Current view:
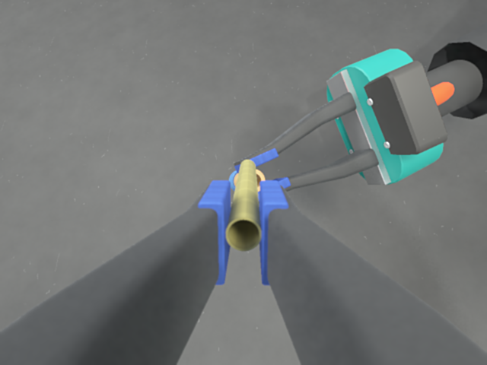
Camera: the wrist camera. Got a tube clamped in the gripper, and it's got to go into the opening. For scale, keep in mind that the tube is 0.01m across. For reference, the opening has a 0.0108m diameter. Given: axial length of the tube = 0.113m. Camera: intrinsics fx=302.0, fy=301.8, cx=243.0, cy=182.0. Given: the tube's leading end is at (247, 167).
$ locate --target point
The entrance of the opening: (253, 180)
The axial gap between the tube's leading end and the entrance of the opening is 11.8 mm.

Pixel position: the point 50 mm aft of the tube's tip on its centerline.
(246, 184)
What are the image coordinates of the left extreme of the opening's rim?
(246, 180)
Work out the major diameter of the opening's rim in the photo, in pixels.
16 px
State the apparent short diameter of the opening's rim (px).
15 px
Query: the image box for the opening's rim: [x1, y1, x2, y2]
[246, 173, 261, 188]
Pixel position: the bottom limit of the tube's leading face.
(247, 174)
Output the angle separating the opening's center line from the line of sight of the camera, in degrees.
14°
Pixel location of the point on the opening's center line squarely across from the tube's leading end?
(258, 180)
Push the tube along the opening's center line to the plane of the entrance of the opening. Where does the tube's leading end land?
(243, 168)
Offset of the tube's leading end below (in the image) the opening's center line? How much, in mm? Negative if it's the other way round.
-8.6
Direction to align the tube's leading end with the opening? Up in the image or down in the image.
down
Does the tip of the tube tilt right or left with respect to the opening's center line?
right
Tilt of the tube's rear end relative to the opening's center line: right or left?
left
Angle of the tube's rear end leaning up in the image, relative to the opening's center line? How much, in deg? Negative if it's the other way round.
-13
